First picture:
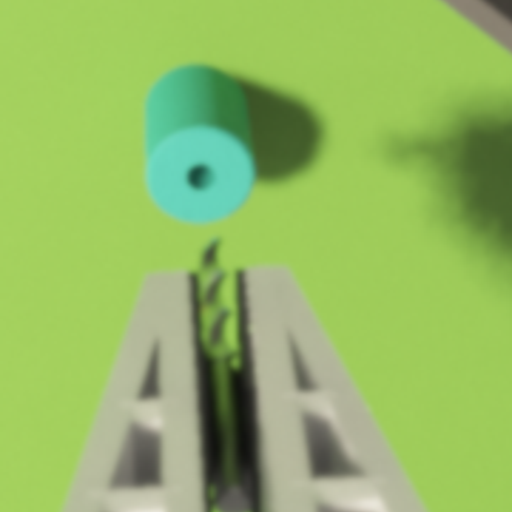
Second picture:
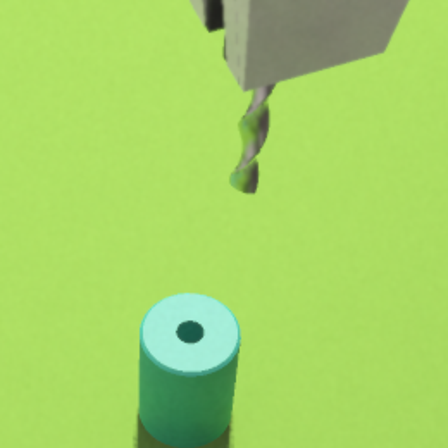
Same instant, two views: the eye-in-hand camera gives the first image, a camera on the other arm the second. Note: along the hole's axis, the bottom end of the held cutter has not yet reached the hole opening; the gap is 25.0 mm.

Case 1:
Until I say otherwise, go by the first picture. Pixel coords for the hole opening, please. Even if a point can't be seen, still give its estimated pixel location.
(200, 177)
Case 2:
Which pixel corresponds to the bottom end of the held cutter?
(210, 247)
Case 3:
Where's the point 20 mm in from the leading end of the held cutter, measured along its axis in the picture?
(218, 340)
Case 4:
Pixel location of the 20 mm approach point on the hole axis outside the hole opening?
(207, 264)
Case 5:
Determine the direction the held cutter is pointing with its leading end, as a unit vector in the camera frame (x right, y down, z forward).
[0.01, -0.48, 0.88]
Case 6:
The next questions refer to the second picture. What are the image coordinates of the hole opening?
(190, 332)
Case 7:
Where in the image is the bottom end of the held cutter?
(242, 186)
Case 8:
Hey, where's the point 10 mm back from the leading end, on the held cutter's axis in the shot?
(254, 119)
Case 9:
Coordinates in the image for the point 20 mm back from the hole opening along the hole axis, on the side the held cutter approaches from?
(197, 227)
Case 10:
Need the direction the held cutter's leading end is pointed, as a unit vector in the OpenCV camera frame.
[-0.08, 0.54, 0.84]
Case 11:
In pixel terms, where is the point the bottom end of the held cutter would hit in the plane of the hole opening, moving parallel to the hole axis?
(228, 322)
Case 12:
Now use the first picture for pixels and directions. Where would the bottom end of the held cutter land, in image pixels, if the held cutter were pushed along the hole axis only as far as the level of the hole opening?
(201, 138)
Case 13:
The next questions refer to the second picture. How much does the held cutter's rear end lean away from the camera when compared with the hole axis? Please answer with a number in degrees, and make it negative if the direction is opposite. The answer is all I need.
1.5
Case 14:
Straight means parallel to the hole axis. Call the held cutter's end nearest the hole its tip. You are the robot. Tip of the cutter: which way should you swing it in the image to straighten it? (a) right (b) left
a
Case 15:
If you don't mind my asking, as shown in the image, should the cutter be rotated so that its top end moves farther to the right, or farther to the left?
Its top end should move 3.2° farther to the left.
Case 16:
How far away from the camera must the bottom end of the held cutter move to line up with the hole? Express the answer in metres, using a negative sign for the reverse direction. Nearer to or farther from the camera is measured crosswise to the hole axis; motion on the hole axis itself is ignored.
-0.0020
